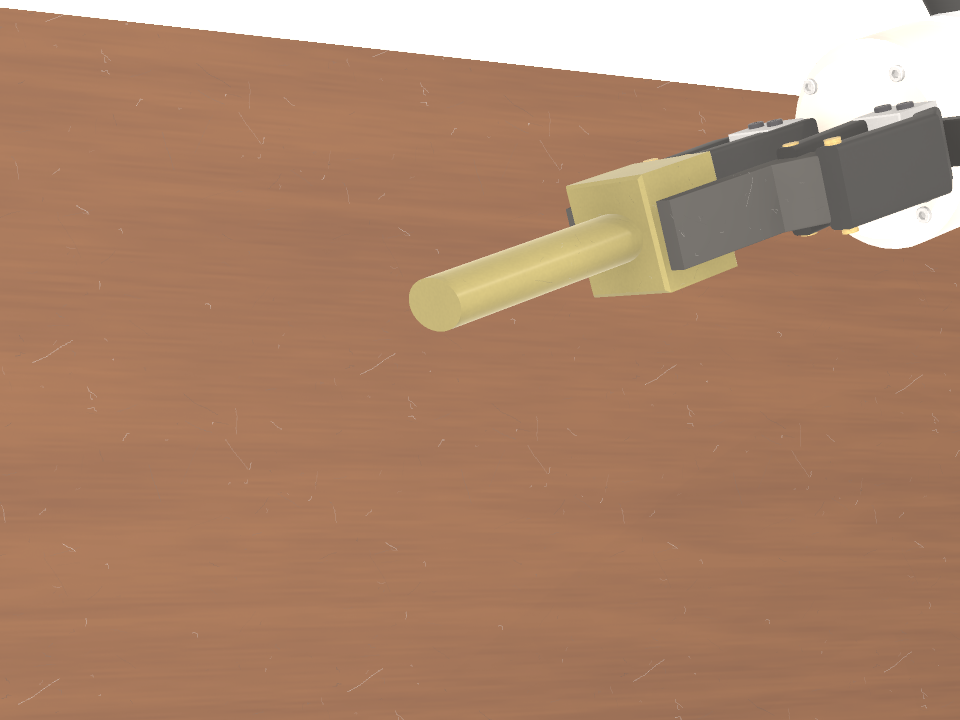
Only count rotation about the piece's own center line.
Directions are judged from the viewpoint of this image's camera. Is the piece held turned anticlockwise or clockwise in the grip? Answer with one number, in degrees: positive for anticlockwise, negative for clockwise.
2
